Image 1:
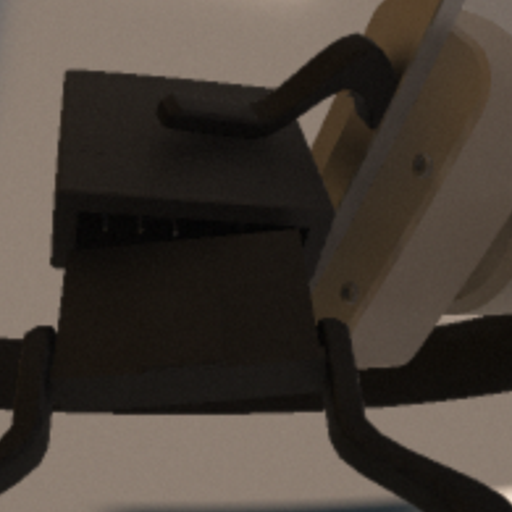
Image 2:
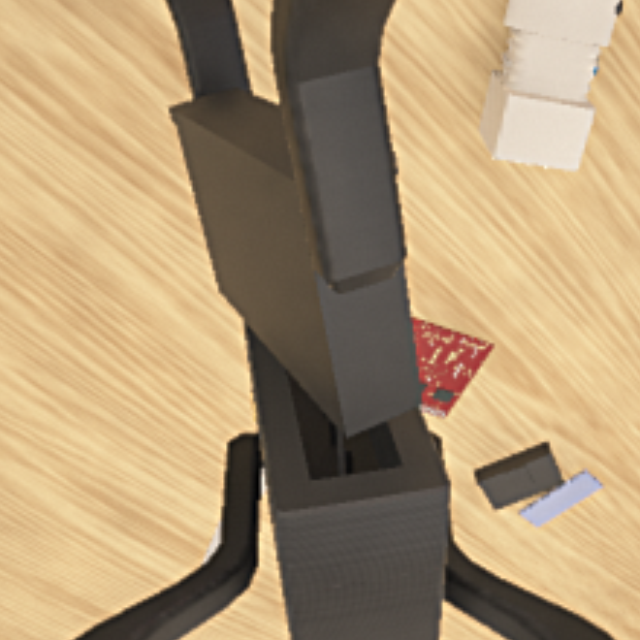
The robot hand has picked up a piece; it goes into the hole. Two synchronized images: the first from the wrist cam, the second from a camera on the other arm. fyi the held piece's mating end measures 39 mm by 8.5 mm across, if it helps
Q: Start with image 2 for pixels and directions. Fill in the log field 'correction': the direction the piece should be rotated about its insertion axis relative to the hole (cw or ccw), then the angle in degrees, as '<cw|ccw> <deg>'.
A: cw 16
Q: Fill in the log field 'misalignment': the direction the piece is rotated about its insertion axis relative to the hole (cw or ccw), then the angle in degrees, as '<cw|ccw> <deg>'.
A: ccw 16
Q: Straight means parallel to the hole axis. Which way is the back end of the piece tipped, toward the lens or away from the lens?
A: Away from the lens
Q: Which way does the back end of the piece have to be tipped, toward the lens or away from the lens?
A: Toward the lens
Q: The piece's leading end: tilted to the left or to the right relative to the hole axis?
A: Right
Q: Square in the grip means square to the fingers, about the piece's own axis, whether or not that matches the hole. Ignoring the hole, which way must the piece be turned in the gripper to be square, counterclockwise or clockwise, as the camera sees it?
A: It must be turned clockwise in the gripper.
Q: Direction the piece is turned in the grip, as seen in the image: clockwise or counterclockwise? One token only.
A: counterclockwise
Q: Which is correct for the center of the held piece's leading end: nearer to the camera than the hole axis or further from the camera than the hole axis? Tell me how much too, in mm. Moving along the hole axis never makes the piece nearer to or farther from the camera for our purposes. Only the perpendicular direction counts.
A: 1.2 mm further
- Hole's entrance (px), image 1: (193, 240)
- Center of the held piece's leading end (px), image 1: (184, 256)
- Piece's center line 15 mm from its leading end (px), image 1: (186, 326)
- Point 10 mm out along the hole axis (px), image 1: (199, 280)
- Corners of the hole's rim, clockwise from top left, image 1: (78, 211), (310, 227), (296, 267), (74, 253)
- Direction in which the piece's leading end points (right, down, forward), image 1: [0.00, -0.74, 0.67]
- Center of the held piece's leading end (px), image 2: (305, 341)
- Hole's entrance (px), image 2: (324, 359)
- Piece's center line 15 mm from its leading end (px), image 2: (280, 223)
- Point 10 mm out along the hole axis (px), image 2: (319, 285)
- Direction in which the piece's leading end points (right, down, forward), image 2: [0.18, 0.82, 0.54]
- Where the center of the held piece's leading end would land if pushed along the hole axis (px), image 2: (306, 355)
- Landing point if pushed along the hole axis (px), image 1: (183, 248)
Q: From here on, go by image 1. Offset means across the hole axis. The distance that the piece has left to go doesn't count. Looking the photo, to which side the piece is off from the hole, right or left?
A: Left
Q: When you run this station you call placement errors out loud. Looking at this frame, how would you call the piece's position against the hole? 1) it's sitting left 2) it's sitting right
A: 1
